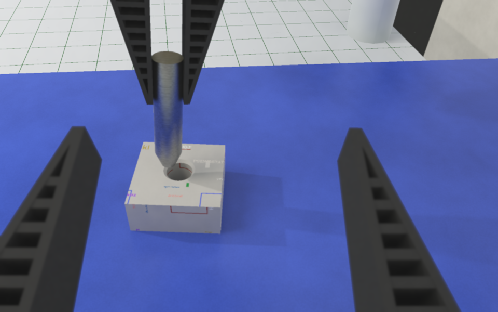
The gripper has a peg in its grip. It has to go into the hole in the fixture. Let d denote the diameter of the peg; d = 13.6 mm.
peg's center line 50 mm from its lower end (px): [167, 75]
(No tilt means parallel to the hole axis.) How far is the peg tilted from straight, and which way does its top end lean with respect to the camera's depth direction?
4 degrees, top end away from the camera
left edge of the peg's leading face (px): [161, 163]
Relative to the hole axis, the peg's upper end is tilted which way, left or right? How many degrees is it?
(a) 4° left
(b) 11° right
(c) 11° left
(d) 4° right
d
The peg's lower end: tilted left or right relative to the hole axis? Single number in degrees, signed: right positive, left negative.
-4
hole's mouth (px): [179, 169]
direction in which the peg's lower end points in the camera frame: [-0.10, 0.80, 0.59]
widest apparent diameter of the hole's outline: 26 px
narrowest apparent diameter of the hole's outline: 18 px
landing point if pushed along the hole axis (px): [169, 174]
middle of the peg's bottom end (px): [168, 163]
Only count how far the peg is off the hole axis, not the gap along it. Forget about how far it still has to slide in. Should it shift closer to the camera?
No
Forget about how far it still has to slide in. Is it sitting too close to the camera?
Yes
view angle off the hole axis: 47°
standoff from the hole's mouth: 7.8 mm
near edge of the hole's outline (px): [180, 178]
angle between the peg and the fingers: 0°
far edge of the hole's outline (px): [178, 161]
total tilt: 6°
